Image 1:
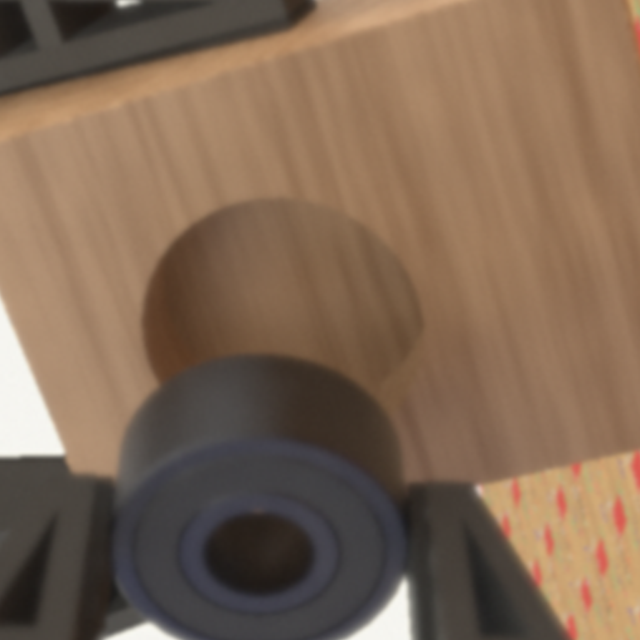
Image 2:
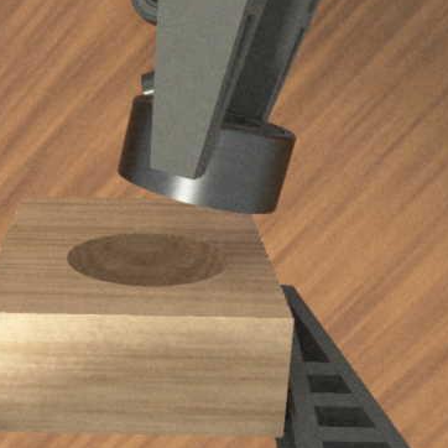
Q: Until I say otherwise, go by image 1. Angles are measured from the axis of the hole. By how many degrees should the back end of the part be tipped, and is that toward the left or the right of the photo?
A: 9°, toward the left.

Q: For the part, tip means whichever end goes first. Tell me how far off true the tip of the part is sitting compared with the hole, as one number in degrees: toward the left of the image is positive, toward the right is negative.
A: 9°

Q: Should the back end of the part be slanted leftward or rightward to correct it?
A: It should be slanted leftward.

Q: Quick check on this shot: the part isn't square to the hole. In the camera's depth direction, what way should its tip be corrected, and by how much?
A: Away from the camera, 8°

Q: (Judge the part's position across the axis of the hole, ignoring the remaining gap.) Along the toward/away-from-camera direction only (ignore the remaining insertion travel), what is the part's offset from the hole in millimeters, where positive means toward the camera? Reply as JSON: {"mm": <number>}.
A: {"mm": -6.5}
